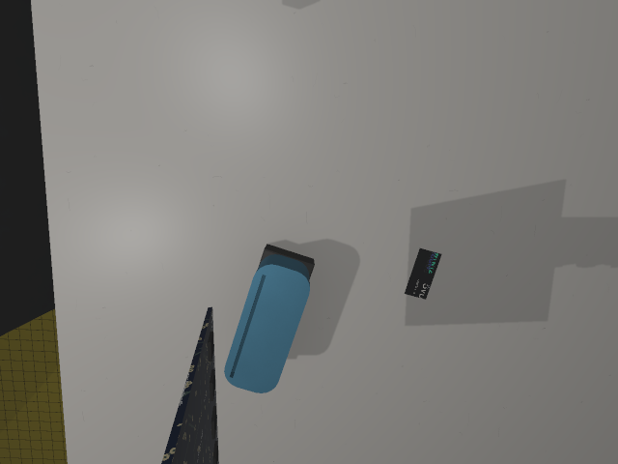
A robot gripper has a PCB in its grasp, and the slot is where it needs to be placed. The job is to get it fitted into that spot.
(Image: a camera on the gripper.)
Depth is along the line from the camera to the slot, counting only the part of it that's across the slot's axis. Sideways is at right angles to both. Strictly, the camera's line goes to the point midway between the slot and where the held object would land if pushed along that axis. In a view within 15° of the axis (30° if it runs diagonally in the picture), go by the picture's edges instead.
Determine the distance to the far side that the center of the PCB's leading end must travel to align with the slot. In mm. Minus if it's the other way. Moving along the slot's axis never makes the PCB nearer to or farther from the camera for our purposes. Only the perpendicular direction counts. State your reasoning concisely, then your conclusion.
Leading end at x=214, y=397, slot at x=247, y=327
Gap along the axis ≈ 79.2 mm
Pushed straight in, it lands at x=249, y=311
Its miss has a component of 15.7 px to the near side
Scale that way ≈ 1.46 px/mm
Offset = 15.7 / 1.46 = 10.8 mm
=> 10.8
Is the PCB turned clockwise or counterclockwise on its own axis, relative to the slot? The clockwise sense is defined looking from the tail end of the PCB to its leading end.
counterclockwise
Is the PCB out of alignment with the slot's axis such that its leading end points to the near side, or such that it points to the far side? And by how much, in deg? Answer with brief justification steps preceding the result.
Leading end at x=214, y=397
20 mm back along its center line: x=208, y=439
If it were straight, that would be at x=196, y=441
The difference has a component of 4.3 px to the near side
At about 2.73 px/mm, that's 4.3 / 2.73 = 1.6 mm
Its tail end leans asin(1.6 / 20) = 5° that way, so its leading end points to the far side
=> far side, 5°
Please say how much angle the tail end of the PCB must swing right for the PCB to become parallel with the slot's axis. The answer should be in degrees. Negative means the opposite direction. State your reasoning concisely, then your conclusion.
Leading end at x=214, y=397
20 mm back along its center line: x=208, y=439
If it were straight, that would be at x=196, y=441
The difference has a component of 10.5 px right
At about 3.11 px/mm, that's 10.5 / 3.11 = 3.4 mm
Its tail end leans asin(3.4 / 20) = 10° that way, so its leading end points left
=> -10
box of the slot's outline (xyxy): [229, 275, 265, 376]
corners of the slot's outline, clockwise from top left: x=262, y=275, x=265, y=276, x=233, y=376, x=229, y=375
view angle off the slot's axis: 28°
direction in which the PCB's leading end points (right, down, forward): [-0.20, -0.15, 0.97]
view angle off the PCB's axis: 36°
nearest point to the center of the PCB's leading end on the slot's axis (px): x=210, y=422
